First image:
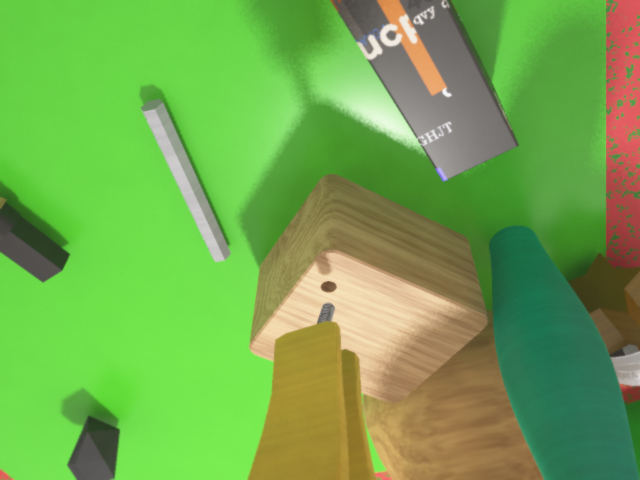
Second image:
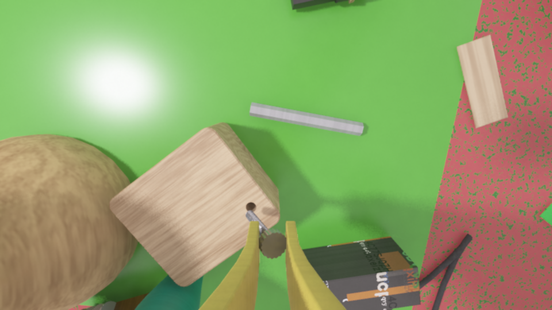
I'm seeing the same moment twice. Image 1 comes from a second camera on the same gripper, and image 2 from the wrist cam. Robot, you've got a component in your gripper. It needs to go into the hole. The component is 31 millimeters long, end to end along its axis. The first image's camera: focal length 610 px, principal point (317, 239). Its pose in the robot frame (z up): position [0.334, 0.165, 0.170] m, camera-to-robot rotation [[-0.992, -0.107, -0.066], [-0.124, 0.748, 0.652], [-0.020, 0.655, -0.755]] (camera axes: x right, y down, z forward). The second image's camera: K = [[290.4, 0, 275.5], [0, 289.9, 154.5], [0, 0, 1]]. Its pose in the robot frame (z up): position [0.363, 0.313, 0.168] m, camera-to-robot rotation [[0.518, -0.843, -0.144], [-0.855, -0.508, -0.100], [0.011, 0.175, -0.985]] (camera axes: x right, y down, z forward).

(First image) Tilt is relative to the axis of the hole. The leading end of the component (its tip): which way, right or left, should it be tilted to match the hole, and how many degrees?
Left, 8°

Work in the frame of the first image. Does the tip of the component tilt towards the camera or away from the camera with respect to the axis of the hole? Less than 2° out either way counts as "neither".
Away

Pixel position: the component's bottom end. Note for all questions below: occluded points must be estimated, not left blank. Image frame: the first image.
(328, 308)

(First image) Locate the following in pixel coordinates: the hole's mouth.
(328, 286)

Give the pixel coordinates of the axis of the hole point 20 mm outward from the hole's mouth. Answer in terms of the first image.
(328, 337)

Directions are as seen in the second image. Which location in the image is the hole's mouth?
(251, 207)

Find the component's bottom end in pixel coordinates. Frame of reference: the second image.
(249, 214)

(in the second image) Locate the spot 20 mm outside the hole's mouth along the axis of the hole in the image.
(247, 225)

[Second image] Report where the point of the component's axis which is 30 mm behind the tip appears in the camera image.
(273, 244)

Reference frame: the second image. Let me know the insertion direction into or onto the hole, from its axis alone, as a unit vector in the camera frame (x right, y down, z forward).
[-0.01, -0.17, 0.98]

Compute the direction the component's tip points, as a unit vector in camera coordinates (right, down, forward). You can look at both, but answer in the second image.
[-0.36, -0.16, 0.92]

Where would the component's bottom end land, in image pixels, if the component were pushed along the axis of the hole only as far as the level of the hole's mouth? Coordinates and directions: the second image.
(251, 207)

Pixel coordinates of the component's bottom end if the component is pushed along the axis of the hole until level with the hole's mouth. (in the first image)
(328, 286)

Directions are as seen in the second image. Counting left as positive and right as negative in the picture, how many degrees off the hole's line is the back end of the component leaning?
-20°

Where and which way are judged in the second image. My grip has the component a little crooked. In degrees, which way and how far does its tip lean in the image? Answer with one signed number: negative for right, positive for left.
20°
